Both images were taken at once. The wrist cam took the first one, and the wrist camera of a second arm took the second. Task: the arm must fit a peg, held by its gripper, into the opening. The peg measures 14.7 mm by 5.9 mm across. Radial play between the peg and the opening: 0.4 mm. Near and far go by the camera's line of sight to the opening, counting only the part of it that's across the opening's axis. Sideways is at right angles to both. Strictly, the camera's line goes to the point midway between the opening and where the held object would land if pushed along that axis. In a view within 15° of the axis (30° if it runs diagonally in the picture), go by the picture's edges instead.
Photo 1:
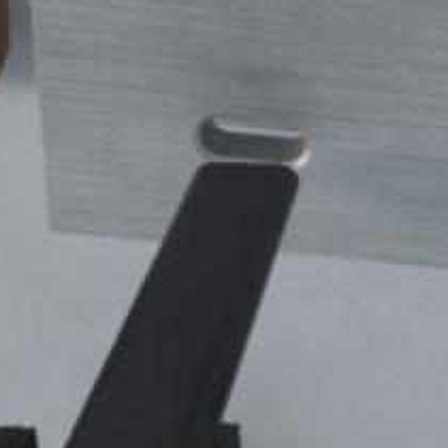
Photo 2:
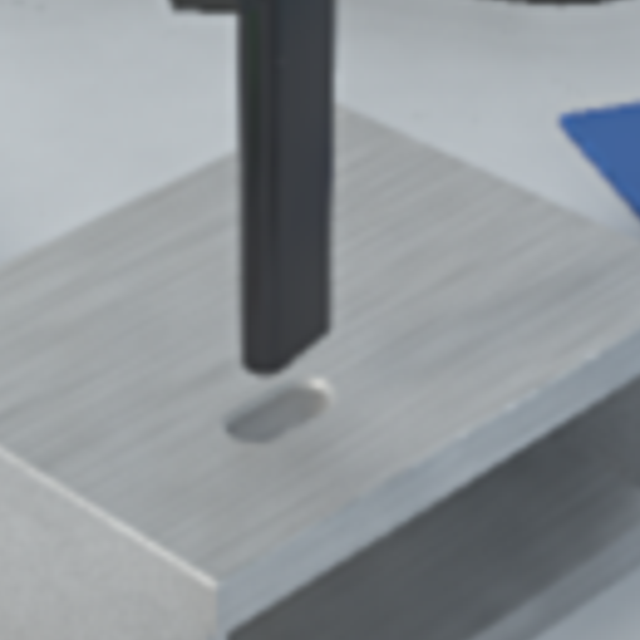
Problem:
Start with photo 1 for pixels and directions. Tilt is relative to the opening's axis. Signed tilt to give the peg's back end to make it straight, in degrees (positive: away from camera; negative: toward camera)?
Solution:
-2°

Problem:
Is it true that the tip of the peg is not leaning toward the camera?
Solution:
No

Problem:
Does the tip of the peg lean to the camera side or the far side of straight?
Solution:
It leans to the camera side, by 2°.

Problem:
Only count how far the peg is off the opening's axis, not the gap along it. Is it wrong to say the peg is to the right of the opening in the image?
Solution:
No

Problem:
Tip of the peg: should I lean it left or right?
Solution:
Left.

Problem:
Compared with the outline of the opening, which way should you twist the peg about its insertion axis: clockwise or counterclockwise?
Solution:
Twist it clockwise.

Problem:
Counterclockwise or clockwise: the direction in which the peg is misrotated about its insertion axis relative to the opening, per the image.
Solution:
counterclockwise
